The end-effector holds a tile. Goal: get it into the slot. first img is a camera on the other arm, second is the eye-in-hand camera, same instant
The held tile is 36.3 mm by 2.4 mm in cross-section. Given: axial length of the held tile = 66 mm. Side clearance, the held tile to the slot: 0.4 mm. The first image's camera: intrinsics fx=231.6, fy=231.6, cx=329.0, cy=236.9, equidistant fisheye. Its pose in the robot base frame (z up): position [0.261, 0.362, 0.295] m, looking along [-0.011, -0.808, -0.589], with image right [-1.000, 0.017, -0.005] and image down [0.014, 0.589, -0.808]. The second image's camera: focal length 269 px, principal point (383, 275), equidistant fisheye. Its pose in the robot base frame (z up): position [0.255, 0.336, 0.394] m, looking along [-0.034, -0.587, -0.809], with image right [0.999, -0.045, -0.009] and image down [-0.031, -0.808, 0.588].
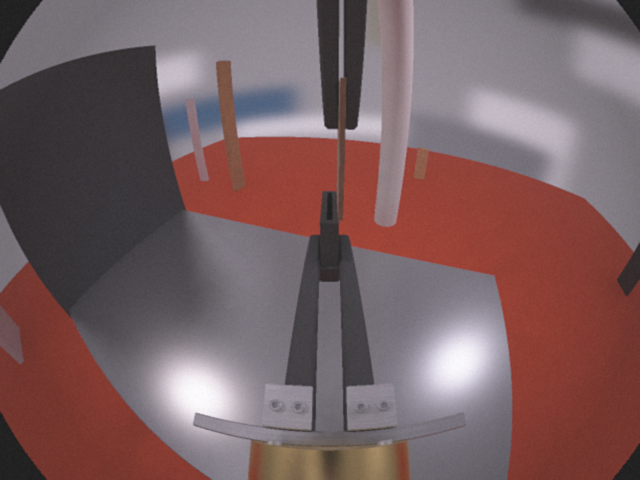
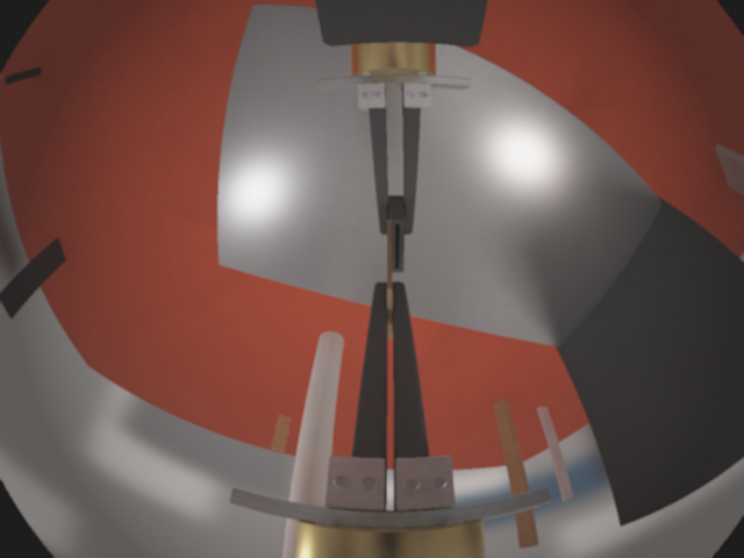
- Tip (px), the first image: (339, 204)
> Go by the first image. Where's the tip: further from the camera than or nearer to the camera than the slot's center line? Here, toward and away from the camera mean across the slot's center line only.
Nearer
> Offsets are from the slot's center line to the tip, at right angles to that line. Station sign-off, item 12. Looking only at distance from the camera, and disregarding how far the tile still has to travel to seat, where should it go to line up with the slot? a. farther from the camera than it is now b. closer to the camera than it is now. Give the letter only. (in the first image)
a
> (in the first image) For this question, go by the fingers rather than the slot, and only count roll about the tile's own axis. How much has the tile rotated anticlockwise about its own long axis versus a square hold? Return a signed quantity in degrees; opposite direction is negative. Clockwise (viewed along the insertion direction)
0
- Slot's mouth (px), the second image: (397, 247)
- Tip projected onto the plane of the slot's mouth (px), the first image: (339, 208)
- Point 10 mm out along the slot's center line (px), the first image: (329, 188)
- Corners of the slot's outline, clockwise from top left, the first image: (327, 192), (332, 192), (332, 220), (326, 220)
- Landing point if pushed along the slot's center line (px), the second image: (389, 241)
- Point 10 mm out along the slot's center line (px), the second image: (397, 255)
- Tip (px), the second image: (389, 243)
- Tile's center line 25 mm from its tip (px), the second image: (389, 265)
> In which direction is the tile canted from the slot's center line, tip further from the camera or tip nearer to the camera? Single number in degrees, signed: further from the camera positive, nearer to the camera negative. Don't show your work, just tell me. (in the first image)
0
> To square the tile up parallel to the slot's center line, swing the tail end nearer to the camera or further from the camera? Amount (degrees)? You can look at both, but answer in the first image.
0°
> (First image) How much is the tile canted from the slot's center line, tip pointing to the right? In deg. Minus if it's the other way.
0
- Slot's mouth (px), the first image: (329, 204)
